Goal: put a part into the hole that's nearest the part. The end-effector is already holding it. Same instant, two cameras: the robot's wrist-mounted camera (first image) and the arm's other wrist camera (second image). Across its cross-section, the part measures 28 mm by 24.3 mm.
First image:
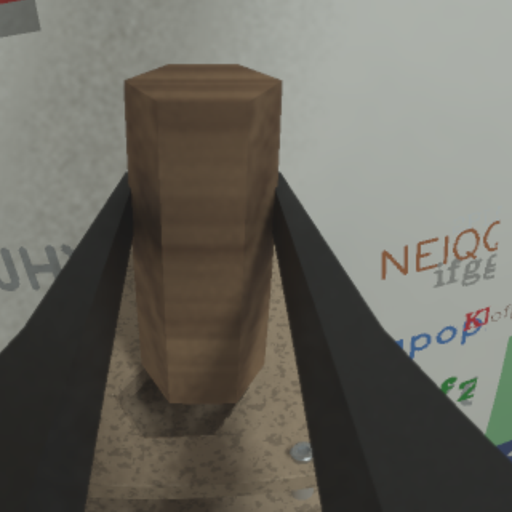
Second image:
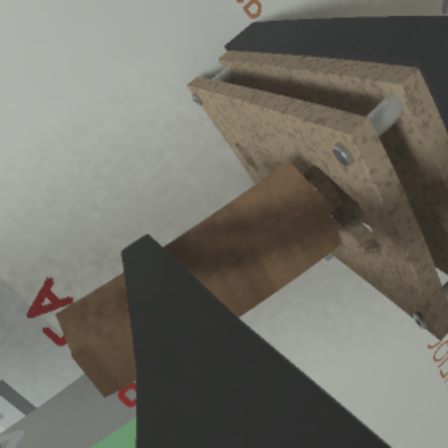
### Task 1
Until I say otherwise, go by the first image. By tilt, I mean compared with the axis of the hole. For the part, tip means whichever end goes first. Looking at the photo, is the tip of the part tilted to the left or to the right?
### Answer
To the left.

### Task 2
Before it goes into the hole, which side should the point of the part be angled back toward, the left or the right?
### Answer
It should be angled back toward the right.

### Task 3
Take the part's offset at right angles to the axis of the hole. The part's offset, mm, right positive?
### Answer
6 mm

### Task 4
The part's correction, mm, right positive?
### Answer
-6 mm

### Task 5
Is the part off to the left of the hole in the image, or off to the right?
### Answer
It's off to the right.

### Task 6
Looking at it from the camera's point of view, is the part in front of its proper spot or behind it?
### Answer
behind

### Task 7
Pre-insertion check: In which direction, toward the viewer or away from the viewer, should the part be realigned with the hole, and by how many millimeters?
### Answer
Toward the viewer, 2 mm

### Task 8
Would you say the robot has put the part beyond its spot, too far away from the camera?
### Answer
Yes
